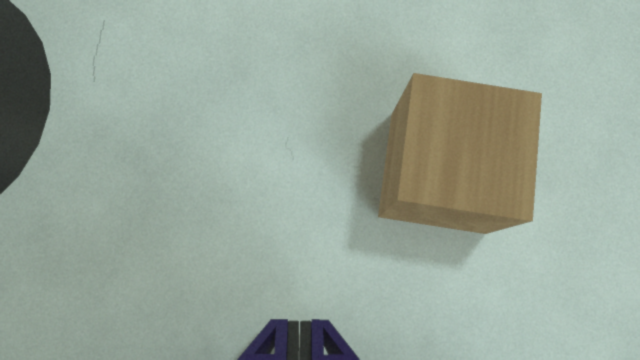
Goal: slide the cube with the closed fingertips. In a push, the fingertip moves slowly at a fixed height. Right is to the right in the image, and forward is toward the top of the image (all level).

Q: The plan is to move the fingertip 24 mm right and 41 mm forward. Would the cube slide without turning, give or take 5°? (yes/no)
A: no

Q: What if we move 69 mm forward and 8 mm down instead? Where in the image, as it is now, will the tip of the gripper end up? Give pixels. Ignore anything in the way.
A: [301, 46]
